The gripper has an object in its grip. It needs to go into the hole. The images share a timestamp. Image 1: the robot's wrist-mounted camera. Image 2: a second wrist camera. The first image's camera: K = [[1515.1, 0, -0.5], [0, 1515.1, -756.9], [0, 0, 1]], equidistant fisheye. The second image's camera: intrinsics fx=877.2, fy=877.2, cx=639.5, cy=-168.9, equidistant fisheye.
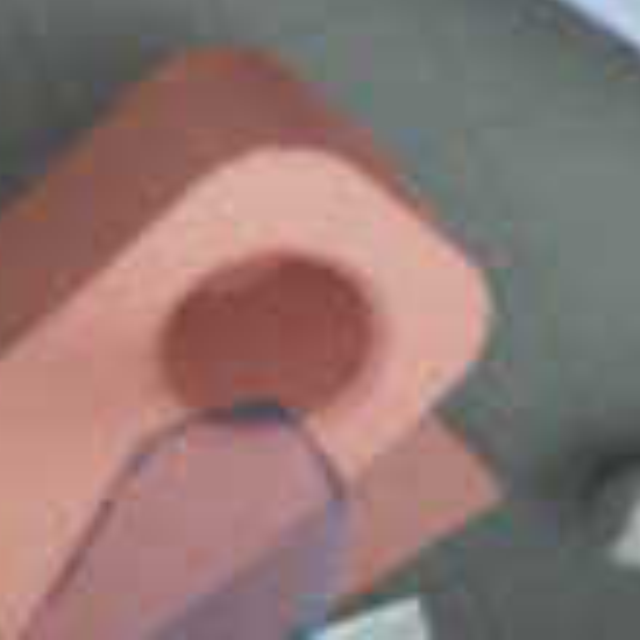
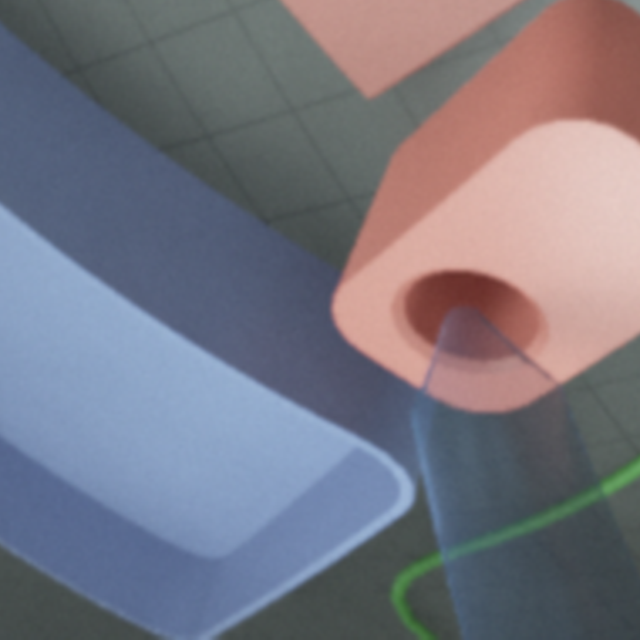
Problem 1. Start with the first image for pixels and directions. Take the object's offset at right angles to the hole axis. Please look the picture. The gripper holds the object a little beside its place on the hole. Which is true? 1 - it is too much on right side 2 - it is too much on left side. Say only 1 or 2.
2
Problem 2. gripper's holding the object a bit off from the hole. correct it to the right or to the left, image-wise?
to the right
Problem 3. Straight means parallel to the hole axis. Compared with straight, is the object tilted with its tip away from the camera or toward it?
It's tilted with its tip away from the camera.
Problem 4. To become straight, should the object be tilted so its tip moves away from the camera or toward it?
It should be tilted so its tip moves toward the camera.
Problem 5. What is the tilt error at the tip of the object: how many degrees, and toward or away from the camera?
8° away from the camera
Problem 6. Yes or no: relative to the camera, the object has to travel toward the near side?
Yes
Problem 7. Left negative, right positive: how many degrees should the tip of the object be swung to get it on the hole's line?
-18°
